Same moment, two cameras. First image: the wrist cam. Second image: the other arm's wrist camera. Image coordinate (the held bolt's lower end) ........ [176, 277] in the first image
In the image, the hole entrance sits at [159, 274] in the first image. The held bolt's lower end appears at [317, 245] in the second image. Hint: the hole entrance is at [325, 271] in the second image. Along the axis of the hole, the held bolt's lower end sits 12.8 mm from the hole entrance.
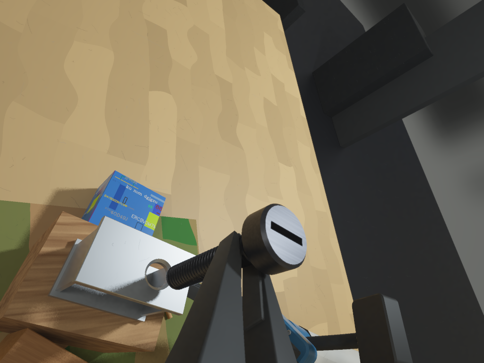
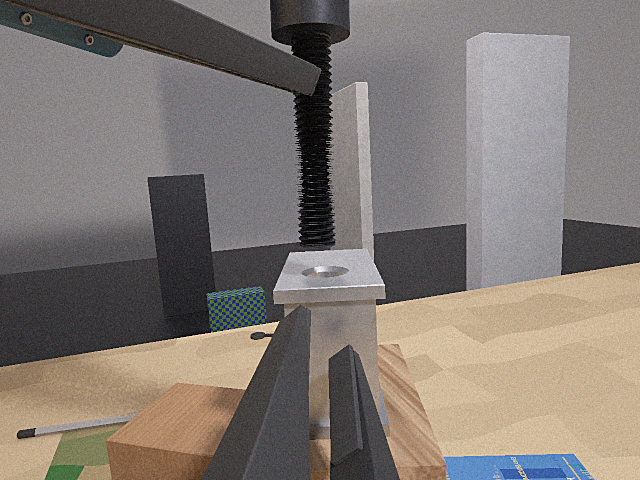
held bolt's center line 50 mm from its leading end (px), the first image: [223, 258]
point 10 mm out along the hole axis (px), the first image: [166, 271]
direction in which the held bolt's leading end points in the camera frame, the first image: [-0.65, 0.41, 0.64]
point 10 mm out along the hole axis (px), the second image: [323, 249]
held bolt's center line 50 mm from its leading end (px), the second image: [313, 122]
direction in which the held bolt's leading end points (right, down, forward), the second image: [0.03, 0.99, 0.15]
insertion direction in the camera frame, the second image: [0.06, 0.98, 0.17]
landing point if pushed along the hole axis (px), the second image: [319, 275]
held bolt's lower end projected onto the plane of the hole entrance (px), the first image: [166, 280]

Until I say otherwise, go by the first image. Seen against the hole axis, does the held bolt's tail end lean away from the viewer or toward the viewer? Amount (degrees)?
0°

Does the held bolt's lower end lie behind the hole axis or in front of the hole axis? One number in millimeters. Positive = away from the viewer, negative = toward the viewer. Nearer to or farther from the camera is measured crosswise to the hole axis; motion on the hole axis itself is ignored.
4.0

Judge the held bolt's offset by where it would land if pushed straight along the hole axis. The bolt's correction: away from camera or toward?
Toward the camera.

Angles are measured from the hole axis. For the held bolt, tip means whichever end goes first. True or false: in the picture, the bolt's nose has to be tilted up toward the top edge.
True

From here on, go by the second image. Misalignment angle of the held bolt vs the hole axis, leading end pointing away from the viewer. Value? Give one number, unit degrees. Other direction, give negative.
-1
